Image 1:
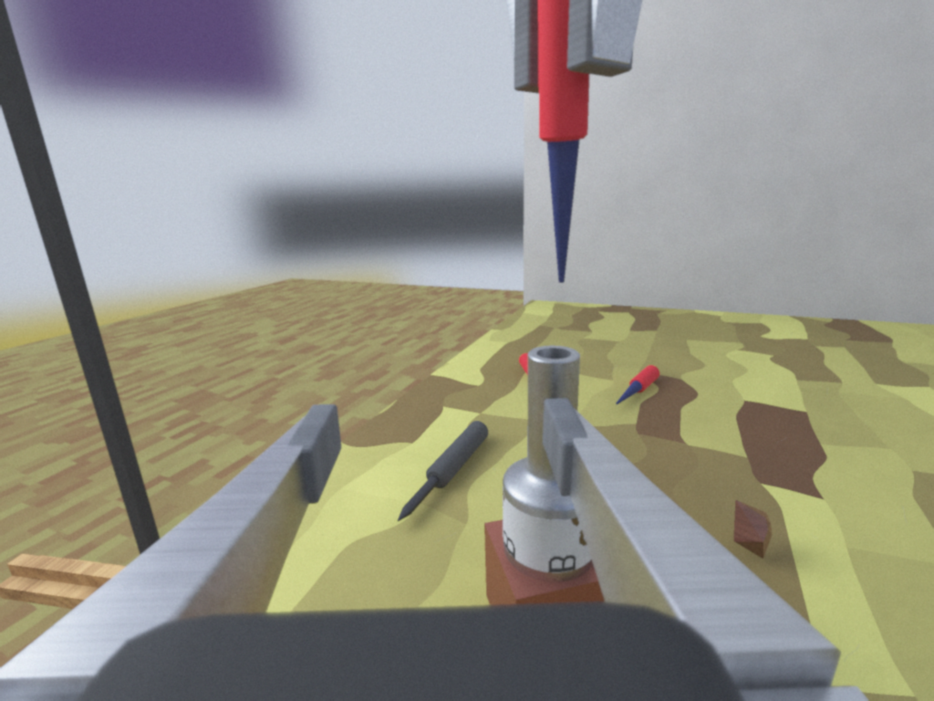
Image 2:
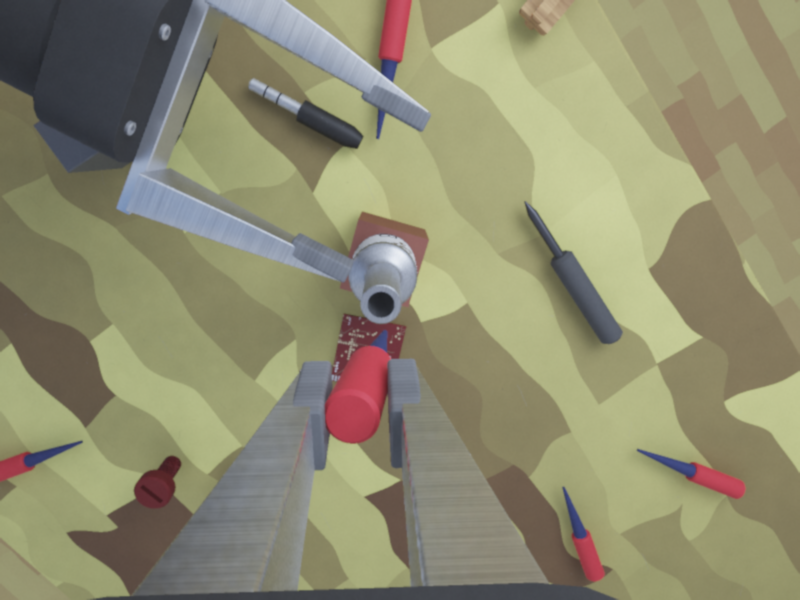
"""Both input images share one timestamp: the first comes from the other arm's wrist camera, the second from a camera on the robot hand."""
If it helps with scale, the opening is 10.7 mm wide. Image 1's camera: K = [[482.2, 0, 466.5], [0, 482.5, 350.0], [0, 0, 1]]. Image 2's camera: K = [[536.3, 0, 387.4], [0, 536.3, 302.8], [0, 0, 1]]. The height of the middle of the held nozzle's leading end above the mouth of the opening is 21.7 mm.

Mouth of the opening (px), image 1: (553, 353)
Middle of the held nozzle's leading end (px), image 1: (561, 282)
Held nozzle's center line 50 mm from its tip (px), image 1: (563, 97)
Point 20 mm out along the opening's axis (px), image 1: (555, 290)
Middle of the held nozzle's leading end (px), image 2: (384, 332)
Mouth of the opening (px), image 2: (381, 304)
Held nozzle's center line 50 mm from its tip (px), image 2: (366, 378)
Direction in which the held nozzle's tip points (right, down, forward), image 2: [0.09, -0.19, 0.98]
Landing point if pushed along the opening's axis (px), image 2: (385, 313)
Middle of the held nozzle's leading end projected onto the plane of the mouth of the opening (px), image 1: (559, 349)

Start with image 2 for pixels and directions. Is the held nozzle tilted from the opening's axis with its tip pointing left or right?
Right

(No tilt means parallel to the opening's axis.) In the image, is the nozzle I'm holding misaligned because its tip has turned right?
Yes

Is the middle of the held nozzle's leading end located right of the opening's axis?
Yes

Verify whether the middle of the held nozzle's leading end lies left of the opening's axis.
No

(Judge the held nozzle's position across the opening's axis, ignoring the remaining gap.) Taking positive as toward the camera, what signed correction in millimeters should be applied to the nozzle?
+3.7 mm

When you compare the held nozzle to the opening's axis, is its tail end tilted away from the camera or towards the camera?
Towards

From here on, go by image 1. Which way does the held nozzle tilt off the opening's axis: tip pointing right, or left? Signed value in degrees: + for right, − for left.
+1

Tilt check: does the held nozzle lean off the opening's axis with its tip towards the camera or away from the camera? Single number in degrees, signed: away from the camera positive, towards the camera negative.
+7

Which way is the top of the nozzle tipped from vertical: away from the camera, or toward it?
toward
